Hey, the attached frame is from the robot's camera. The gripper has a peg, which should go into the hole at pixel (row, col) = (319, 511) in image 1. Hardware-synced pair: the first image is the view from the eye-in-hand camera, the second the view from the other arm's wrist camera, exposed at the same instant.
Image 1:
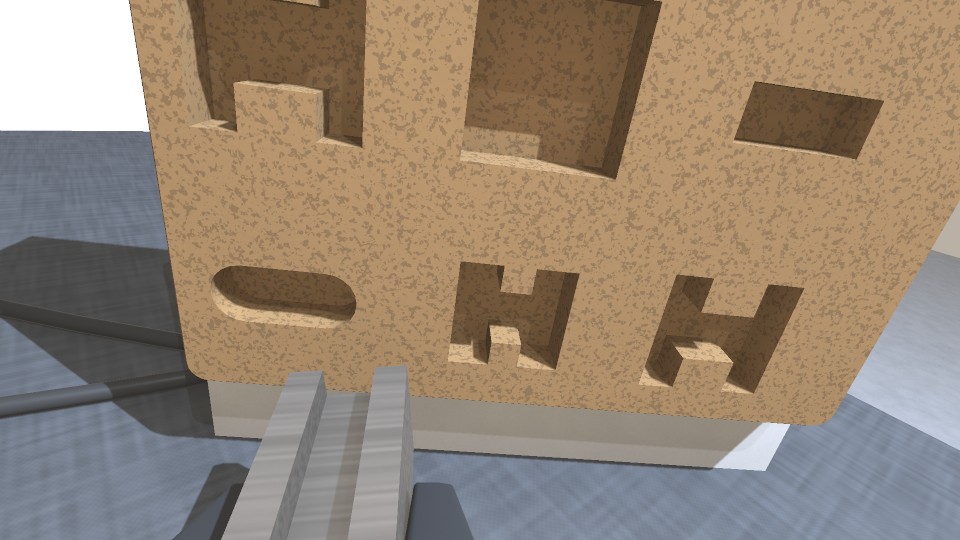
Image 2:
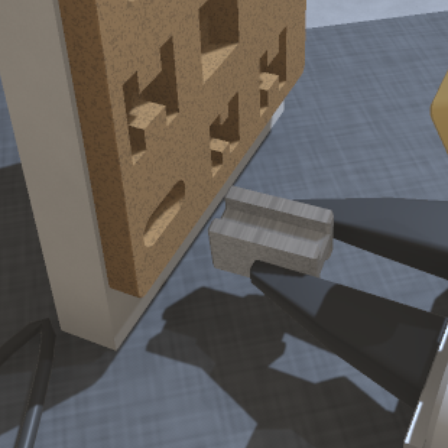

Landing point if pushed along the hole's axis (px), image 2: (191, 217)
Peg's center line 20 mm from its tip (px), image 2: (270, 239)

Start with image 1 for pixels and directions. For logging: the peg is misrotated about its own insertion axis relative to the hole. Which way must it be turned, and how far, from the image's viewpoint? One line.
clockwise 8 degrees

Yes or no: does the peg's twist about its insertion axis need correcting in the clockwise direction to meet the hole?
Yes
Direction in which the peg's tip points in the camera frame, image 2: [-0.94, -0.21, 0.27]
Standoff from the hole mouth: 12.0 mm
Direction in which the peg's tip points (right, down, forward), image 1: [-0.10, -0.44, 0.89]
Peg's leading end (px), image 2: (220, 226)
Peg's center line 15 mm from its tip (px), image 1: (345, 467)
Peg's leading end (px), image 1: (356, 408)
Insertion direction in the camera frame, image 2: [-0.92, -0.23, 0.32]
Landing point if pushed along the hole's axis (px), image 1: (366, 371)
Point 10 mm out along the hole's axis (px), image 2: (248, 140)

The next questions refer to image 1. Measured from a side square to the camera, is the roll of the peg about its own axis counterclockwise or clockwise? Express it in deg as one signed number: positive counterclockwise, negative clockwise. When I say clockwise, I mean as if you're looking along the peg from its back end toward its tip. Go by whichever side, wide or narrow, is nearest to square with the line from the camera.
15
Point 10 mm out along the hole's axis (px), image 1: (516, 345)

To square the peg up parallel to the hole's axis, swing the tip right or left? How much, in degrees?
3° right

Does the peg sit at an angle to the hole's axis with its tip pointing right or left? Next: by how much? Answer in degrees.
3° left

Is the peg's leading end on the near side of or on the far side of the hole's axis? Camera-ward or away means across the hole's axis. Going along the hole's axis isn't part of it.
Far side

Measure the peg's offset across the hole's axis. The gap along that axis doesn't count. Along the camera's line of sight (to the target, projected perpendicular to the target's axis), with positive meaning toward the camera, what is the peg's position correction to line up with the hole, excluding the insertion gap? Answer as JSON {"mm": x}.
{"mm": 16.2}
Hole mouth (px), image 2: (225, 134)
